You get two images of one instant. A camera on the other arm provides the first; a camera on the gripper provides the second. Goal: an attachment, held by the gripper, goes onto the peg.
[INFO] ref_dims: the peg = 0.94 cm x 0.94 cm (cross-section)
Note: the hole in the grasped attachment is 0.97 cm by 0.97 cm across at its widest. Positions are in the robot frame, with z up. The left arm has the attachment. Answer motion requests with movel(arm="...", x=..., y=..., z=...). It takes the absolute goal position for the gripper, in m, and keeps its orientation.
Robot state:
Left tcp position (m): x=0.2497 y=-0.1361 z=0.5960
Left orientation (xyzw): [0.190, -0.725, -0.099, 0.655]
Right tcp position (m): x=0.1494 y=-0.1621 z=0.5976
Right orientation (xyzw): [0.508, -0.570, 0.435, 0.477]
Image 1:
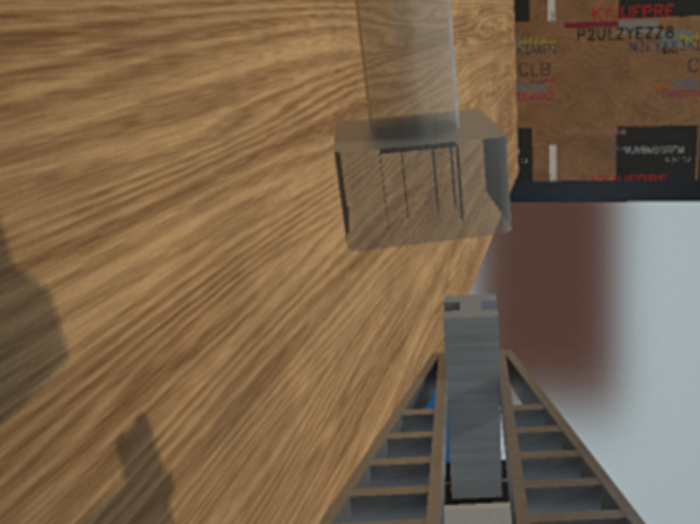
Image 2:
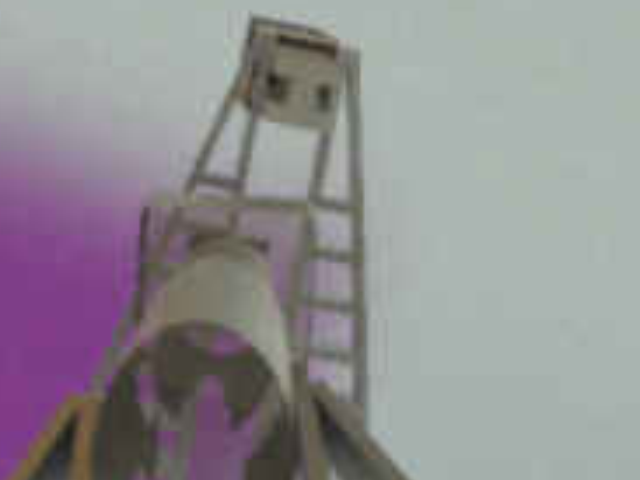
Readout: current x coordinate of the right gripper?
0.1494
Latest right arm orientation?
[0.508, -0.570, 0.435, 0.477]
